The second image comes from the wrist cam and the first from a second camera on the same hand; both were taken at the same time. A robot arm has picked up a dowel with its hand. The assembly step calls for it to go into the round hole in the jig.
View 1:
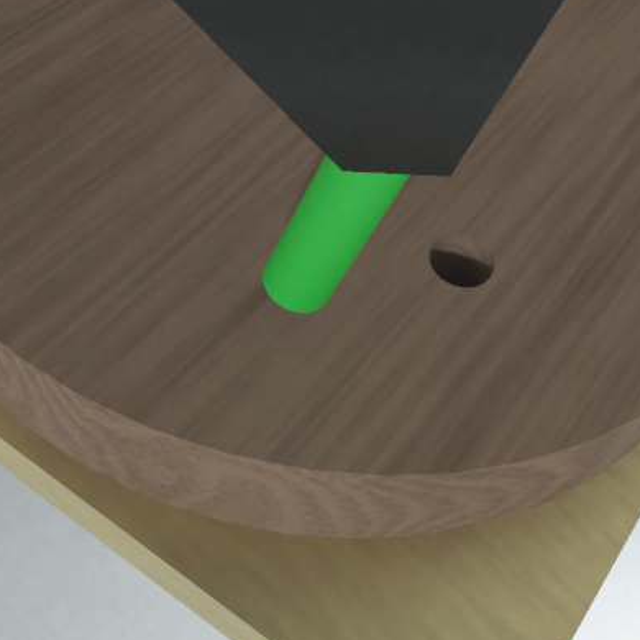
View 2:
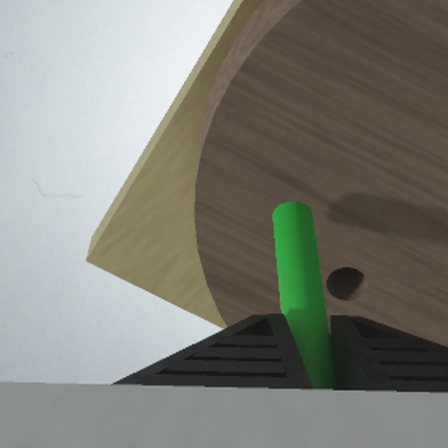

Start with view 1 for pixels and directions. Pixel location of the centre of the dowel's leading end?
(296, 283)

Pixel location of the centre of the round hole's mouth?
(461, 260)

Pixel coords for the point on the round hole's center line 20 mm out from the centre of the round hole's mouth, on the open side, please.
(528, 90)

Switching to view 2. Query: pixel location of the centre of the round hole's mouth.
(346, 284)

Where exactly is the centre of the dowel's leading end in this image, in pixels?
(292, 215)

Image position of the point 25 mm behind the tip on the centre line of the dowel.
(311, 375)

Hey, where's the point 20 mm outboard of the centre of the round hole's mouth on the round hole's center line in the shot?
(362, 382)

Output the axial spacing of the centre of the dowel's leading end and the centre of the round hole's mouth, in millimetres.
3.6 mm

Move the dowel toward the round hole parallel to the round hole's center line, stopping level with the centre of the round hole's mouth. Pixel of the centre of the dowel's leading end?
(291, 201)

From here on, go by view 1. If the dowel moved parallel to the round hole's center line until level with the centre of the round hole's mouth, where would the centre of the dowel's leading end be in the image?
(292, 309)

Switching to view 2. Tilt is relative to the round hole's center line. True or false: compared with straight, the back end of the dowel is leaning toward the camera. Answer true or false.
false

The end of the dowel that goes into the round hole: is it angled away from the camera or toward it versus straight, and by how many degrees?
Toward the camera, 13.5°

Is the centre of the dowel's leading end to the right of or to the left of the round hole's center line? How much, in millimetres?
left, 6.2 mm

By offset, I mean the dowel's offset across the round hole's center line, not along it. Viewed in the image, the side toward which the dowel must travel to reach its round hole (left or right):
Right

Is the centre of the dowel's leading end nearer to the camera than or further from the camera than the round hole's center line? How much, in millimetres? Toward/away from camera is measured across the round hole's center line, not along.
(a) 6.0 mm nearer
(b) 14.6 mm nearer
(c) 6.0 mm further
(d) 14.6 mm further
b

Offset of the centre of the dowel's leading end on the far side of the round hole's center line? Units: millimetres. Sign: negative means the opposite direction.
-14.6

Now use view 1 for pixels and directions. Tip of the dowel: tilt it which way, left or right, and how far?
12.9° to the right

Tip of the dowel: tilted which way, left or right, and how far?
12.9° to the left
